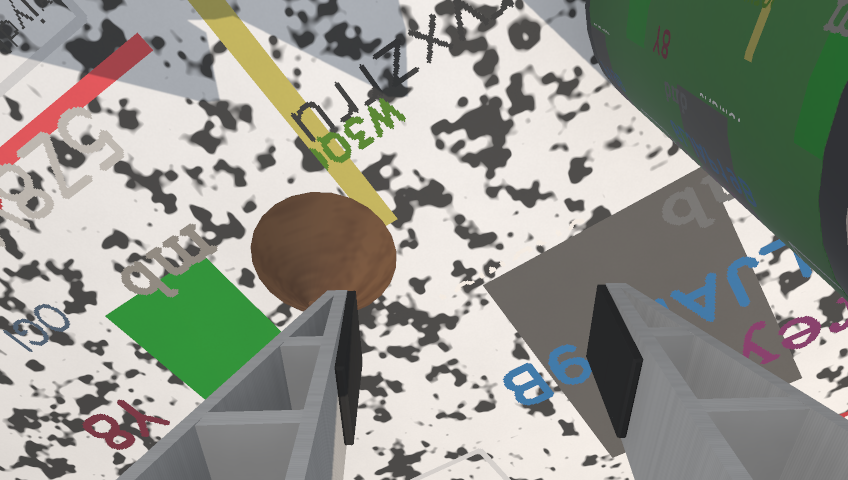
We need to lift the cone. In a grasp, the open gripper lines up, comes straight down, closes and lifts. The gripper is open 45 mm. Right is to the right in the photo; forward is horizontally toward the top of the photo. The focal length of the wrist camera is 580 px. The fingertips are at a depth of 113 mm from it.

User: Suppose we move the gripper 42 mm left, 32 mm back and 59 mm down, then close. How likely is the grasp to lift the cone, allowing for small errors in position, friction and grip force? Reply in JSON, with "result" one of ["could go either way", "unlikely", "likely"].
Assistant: {"result": "unlikely"}

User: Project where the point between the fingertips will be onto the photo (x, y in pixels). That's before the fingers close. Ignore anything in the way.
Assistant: (319, 287)
